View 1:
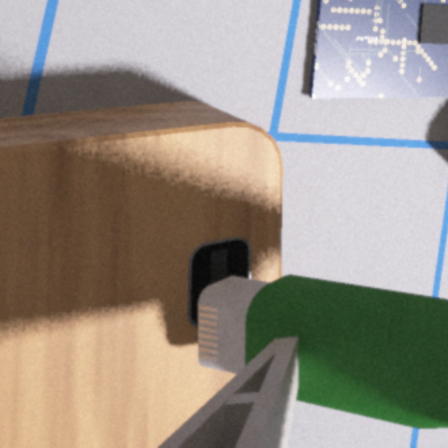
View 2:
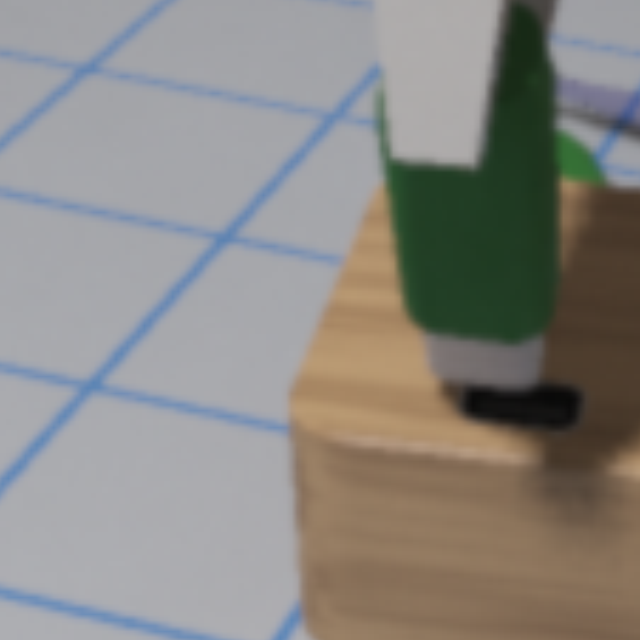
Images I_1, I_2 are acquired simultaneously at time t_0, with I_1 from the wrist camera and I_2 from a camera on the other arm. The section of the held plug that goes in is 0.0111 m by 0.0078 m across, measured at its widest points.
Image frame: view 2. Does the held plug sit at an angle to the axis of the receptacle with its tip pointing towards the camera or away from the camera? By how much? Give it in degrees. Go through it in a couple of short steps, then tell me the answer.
If it were straight, the held plug would be seen about 60° from end-on
It's seen about 31° from end-on
Its rear end leans 60 - 31 = 29° towards the camera, so its tip points away from the camera
Answer: Away, 29°
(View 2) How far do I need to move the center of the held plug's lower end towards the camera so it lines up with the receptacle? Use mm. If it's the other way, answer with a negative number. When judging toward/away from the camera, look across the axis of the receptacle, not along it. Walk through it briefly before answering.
View 2: tip at (485,350), receptacle at (522,403)
View 1: tip at (218,320), receptacle at (220,281)
Let g be the gap along the axis, d the offset away from view 2's camera, and s the offset to the right in view 2
s ≈ -3.7 mm
In view 2 it looks 4.8 mm out along the axis: 0.85 g + 0.52 d + 0.01 s = 4.8
In view 1 it looks 3.6 mm across the axis (down is positive): 0.84 d - 0.54 s = 3.6
Solving: g = 4.5 mm, d = 1.9 mm
Answer: 1.9
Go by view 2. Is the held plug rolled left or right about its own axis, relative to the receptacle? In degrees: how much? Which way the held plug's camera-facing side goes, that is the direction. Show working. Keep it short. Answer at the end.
Across its tip, its midline runs from (429,343) to (542,357)
Matched to the receptacle, that would run from (429,343) to (542,357)
So it's rolled about 0°
Answer: 0°
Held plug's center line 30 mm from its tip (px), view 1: (390,353)
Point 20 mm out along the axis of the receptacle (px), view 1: (264,325)
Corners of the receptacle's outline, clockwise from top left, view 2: (470,374), (585,387), (575,432), (456,419)
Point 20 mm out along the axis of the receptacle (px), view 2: (528,209)
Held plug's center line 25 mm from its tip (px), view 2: (474,190)
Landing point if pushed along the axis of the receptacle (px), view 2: (485,390)
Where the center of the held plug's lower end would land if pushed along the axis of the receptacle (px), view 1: (209,310)
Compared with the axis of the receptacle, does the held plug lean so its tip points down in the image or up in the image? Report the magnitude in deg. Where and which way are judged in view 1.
Down, 1°
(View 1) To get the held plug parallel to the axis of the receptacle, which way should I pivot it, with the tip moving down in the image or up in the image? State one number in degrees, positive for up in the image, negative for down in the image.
1
